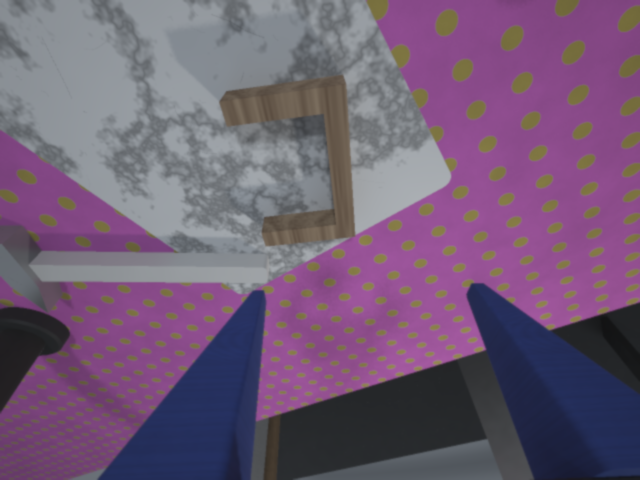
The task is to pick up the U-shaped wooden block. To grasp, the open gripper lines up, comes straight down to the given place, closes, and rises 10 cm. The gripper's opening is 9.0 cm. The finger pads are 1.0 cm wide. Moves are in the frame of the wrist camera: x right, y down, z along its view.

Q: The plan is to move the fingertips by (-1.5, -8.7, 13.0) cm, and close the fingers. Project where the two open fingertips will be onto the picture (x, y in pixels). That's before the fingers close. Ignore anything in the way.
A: (274, 167) and (378, 164)

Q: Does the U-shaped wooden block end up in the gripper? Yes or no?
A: Yes
